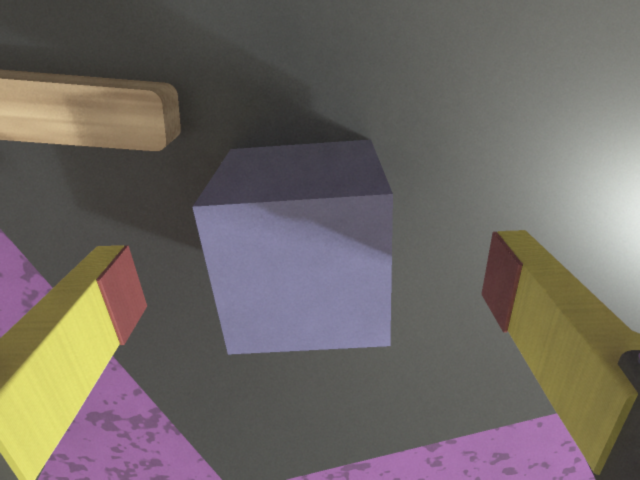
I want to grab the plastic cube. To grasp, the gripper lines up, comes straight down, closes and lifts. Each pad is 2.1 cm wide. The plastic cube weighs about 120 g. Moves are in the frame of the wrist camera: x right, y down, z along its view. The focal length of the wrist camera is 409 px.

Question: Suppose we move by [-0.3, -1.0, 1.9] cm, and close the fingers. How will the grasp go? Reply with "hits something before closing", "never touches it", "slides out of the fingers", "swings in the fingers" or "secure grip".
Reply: secure grip
